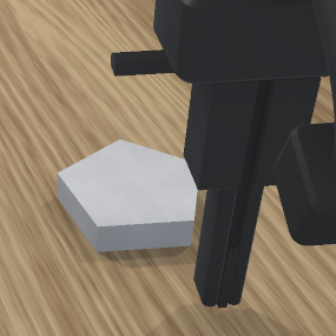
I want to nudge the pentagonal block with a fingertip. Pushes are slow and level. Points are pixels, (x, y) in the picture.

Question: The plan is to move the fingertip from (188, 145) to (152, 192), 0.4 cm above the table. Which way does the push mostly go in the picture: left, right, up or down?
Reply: down

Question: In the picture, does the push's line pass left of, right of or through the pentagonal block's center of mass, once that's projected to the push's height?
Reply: Right of it

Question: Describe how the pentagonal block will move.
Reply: It slides, and turns clockwise by about 10° (seen from above).
